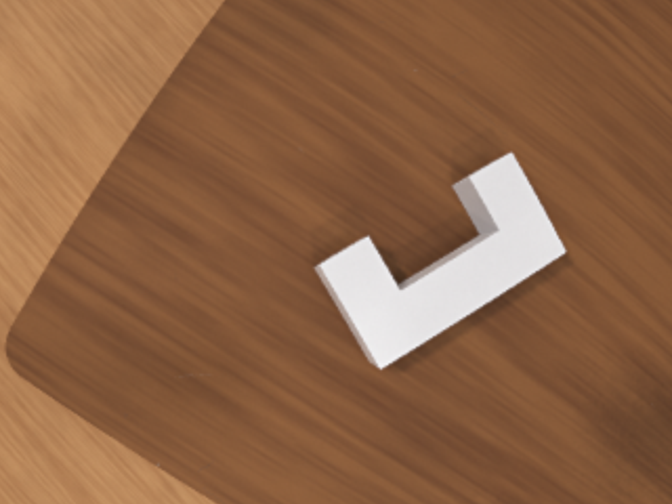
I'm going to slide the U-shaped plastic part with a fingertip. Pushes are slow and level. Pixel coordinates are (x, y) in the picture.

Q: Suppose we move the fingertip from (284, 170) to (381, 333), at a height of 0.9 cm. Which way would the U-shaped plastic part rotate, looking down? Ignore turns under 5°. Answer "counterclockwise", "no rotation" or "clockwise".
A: counterclockwise
